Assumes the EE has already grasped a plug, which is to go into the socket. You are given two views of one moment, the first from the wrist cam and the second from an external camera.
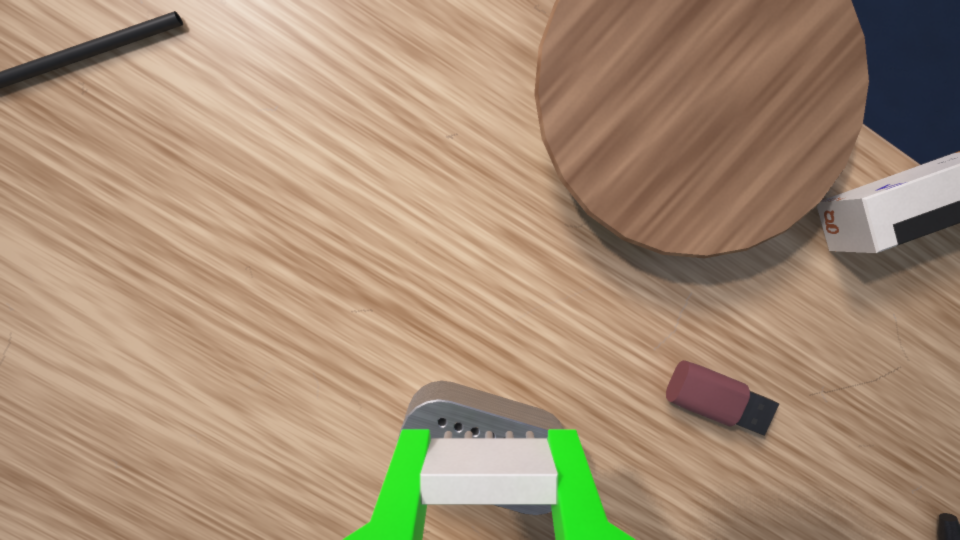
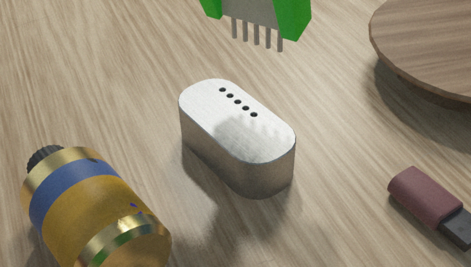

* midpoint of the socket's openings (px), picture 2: (237, 101)
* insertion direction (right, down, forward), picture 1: [-0.05, -0.09, 0.99]
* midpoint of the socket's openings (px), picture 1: (474, 431)
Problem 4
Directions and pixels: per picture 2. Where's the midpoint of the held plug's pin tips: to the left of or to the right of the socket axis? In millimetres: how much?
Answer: 7.5 mm right
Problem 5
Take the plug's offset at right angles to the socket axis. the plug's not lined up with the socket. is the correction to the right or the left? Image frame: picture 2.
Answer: to the left
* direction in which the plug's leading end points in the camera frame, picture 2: [0.04, 0.77, 0.64]
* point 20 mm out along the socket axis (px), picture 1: (476, 462)
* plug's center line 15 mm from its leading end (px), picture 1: (489, 459)
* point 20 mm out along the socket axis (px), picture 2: (237, 60)
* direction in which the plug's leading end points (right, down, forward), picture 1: [0.00, -0.06, 1.00]
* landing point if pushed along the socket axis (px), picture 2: (256, 92)
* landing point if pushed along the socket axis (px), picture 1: (485, 402)
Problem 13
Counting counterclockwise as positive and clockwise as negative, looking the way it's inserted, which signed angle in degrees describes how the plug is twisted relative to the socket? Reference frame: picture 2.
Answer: 17.9°
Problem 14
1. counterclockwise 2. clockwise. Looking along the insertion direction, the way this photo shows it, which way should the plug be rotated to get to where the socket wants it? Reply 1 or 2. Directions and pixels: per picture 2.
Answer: 2
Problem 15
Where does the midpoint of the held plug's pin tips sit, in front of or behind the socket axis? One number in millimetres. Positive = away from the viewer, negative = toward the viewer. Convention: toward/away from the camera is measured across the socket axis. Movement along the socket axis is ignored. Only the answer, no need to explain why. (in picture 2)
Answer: 5.7
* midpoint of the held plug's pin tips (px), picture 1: (489, 434)
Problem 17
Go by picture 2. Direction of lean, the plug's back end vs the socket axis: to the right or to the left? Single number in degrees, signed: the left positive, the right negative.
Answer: 1.2
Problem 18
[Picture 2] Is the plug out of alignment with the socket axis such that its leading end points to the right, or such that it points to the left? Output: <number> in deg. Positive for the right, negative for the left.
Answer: 1.2
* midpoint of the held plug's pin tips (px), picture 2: (256, 44)
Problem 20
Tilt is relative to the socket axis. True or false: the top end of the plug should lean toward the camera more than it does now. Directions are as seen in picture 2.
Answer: True
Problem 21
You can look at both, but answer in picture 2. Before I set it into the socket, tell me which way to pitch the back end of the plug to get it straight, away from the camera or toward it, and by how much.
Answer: Toward the camera by 3.2°
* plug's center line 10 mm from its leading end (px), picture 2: (256, 20)
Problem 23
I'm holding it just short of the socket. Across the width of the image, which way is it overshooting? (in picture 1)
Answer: To the right.
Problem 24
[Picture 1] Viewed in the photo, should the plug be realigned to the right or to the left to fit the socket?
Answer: Left
